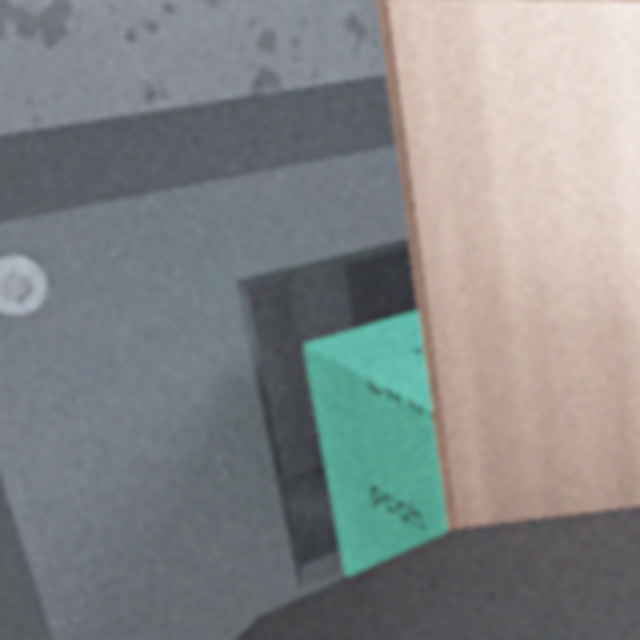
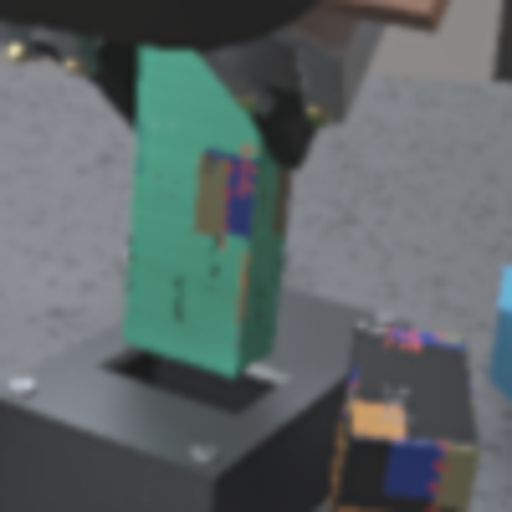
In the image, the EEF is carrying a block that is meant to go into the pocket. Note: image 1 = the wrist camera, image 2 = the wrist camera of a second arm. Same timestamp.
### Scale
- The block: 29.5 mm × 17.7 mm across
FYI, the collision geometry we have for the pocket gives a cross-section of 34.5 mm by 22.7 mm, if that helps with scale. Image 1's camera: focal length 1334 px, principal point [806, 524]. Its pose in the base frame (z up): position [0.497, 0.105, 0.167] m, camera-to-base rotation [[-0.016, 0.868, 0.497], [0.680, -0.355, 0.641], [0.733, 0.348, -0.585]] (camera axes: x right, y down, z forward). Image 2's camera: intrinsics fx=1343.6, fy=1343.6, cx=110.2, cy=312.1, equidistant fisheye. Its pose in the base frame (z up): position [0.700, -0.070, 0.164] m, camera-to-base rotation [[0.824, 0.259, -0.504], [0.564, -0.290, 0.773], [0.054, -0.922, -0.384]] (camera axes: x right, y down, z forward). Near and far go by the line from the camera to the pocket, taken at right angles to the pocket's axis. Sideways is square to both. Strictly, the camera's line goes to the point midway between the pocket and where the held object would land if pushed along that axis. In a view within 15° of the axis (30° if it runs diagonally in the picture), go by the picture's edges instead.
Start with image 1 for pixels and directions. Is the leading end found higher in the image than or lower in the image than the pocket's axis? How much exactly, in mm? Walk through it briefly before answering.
Leading end at [395, 444], pocket at [373, 409]
Gap along the axis ≈ 7.1 mm
Pushed straight in, it lands at [361, 425]
Its miss has a component of 19.8 px down in the image
Scale that way ≈ 8.58 px/mm
Offset = 19.8 / 8.58 = 2.3 mm
Answer: Lower, 2.3 mm
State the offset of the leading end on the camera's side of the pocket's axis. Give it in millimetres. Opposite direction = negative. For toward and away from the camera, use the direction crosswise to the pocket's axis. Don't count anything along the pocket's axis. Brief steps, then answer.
Image 1: leading end at [395, 444], pocket at [373, 409]
Image 2: leading end at [198, 348], pocket at [194, 372]
Let g be the gap along the axis, d the offset away from image 1's camera, and s the offset downward in image 1
s ≈ 2.3 mm
In image 1 it looks 3.9 mm out along the axis: 0.59 g + 0.81 d - 0.01 s = 3.9
In image 2 it looks 5.5 mm out along the axis: 0.91 g + 0.12 d - 0.4 s = 5.5
Solving: g = 7.1 mm, d = -0.3 mm
Answer: 0.3
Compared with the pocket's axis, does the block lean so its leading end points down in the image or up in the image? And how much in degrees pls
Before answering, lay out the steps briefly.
Leading end at [395, 444]
10 mm back along its center line: [445, 472]
If it were straight, that would be at [445, 472]
The difference has a component of 0.4 px up in the image
At about 9.18 px/mm, that's 0.4 / 9.18 = 0.0 mm
Its back end leans asin(0.0 / 10) = 0° that way
Answer: 0 deg
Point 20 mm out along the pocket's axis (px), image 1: [473, 464]
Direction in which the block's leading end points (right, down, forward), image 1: [-0.74, -0.35, 0.58]
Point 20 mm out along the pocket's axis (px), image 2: [201, 291]
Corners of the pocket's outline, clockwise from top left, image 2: [104, 367], [157, 337], [283, 376], [235, 410]
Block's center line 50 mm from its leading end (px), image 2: [216, 134]
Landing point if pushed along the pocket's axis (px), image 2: [195, 376]
